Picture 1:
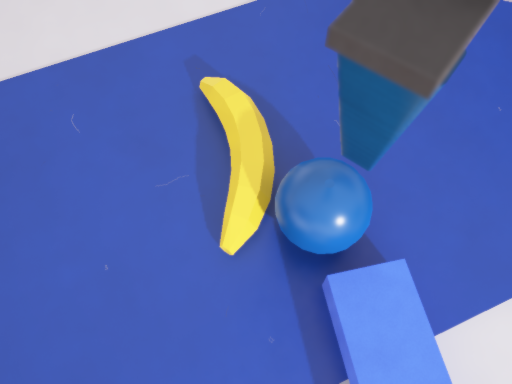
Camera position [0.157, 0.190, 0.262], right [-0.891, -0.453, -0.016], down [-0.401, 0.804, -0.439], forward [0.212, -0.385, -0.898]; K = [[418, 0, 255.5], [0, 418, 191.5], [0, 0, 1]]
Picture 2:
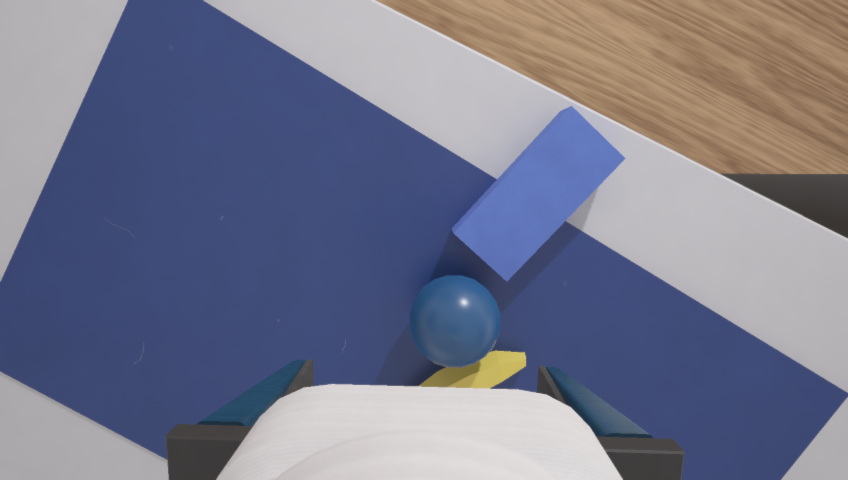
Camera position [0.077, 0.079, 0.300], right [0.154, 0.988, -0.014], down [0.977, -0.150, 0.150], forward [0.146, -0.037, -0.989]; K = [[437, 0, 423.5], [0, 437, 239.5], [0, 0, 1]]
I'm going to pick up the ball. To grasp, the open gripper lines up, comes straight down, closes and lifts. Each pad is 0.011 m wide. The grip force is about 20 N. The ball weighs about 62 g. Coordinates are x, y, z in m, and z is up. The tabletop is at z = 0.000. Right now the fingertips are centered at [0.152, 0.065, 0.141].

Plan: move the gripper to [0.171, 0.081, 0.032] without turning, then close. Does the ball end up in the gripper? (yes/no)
yes

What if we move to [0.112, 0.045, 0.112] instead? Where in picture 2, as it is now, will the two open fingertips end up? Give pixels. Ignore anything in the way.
[269, 263] and [465, 268]

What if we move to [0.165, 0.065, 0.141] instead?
[319, 402] and [541, 409]

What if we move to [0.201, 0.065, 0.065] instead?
[364, 390] and [514, 395]

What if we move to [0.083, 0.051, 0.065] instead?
[301, 191] and [461, 195]

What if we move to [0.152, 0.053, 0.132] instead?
[291, 366] and [502, 372]

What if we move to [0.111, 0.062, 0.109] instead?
[309, 254] and [503, 259]

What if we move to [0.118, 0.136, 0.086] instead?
[470, 236] and [645, 241]

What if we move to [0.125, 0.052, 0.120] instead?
[286, 293] and [488, 299]
